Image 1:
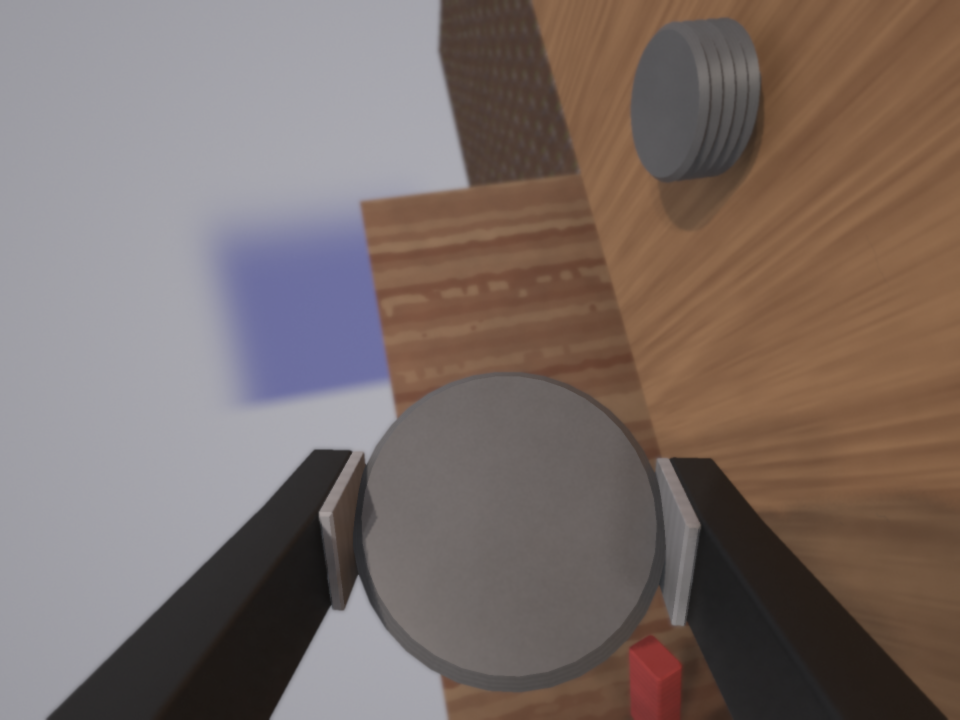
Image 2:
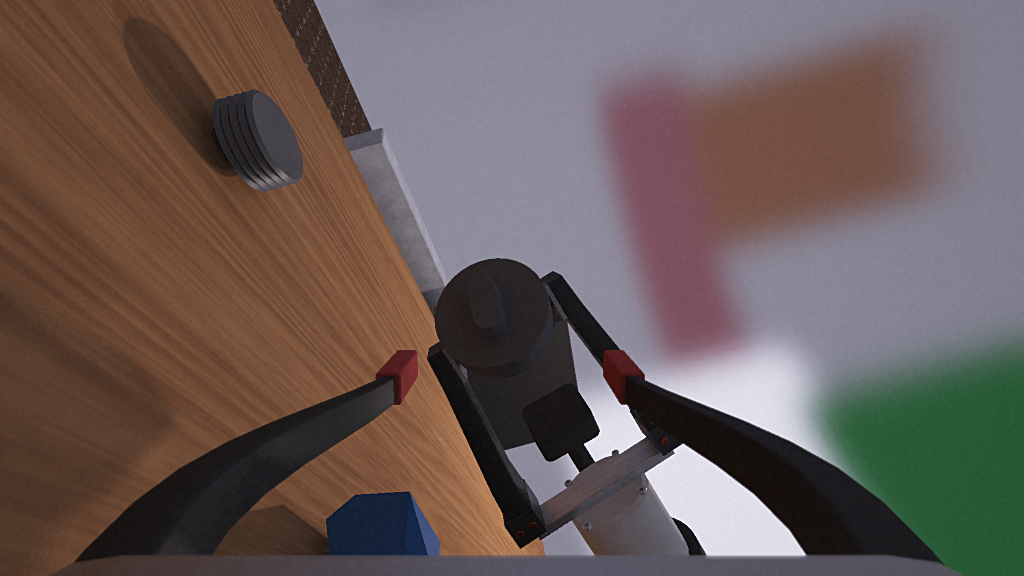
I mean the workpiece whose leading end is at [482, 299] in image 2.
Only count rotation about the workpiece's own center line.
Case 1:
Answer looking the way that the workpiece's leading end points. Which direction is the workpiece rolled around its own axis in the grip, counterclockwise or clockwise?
counterclockwise
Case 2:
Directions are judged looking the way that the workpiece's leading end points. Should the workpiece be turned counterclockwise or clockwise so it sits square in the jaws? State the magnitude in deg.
15° clockwise
